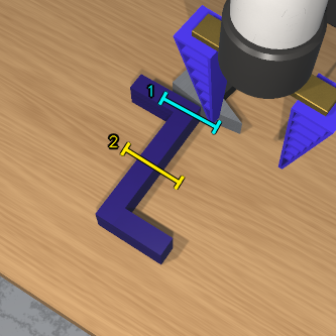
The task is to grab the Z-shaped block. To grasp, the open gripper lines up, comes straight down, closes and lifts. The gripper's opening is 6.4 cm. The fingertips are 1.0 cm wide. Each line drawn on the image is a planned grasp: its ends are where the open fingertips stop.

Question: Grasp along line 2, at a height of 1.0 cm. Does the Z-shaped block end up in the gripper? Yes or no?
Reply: Yes
